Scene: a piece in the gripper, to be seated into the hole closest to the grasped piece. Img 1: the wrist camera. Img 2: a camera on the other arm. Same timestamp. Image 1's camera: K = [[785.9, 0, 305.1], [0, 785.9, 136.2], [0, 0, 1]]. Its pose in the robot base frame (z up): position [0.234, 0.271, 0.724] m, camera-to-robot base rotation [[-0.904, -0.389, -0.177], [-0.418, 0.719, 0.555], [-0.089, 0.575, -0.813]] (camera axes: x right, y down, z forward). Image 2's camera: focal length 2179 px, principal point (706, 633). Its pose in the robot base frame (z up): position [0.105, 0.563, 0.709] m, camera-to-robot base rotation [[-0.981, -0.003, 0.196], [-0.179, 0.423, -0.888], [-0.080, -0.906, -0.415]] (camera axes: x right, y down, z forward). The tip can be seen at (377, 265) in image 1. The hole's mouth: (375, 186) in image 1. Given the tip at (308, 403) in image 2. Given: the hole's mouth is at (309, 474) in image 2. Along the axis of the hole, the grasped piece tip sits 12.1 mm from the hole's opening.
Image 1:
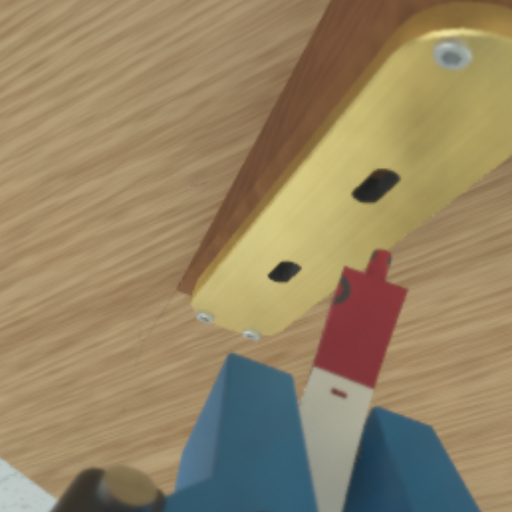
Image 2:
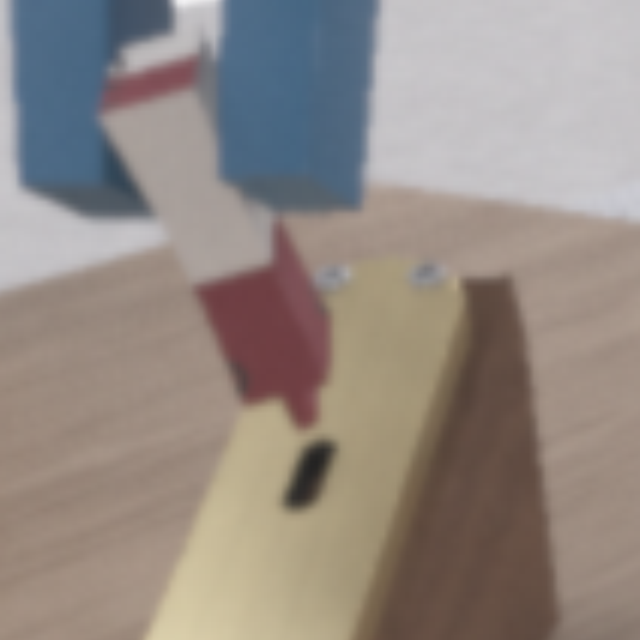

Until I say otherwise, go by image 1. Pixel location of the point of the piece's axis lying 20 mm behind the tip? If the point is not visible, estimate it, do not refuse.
(338, 385)
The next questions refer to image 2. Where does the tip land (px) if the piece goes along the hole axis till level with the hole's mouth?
(337, 483)
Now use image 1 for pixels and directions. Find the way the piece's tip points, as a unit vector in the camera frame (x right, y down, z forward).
[0.32, -0.73, 0.60]
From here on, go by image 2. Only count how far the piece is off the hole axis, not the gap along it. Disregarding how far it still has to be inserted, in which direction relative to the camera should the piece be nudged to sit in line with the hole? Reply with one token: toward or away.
away
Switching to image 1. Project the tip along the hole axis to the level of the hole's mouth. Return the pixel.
(391, 199)
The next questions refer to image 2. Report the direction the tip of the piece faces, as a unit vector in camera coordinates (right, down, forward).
[0.25, 0.71, 0.66]
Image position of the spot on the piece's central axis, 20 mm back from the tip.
(237, 252)
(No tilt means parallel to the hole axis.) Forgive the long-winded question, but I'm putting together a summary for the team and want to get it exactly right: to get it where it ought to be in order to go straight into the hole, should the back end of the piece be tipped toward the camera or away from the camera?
Toward
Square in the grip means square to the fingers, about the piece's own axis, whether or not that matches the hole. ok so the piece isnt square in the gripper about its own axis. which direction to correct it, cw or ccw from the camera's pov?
cw
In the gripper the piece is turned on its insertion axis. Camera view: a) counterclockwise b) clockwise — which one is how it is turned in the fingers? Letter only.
a
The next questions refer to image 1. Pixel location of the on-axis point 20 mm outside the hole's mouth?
(349, 301)
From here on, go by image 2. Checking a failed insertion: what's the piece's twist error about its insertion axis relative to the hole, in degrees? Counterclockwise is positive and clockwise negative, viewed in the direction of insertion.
15°
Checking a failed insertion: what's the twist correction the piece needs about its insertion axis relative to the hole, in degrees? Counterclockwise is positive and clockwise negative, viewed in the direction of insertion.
-15°
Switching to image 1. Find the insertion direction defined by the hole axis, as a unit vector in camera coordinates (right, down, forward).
[0.24, -0.80, 0.55]
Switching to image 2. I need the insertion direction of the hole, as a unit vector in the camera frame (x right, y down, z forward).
[0.14, 0.68, 0.72]
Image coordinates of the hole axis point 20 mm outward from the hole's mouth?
(259, 338)
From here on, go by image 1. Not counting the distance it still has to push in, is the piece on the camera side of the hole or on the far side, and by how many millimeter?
On the far side, 3 mm.
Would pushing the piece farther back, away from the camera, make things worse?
Yes
